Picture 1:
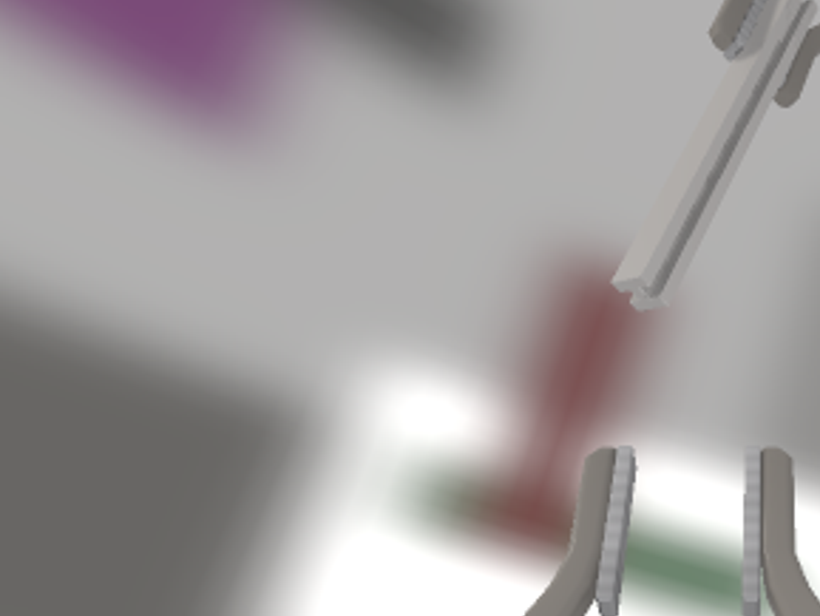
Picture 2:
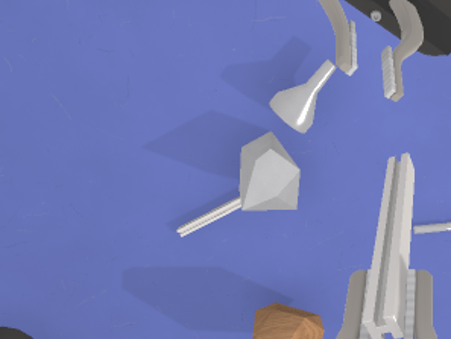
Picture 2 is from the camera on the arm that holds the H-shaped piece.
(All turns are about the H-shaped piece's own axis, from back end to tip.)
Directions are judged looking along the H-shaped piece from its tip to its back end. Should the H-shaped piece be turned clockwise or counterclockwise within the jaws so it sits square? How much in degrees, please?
Counterclockwise, 17°
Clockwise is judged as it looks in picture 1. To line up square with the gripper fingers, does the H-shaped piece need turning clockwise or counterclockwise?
Counterclockwise
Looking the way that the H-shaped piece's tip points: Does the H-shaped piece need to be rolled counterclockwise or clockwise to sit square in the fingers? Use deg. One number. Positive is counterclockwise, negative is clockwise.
-17
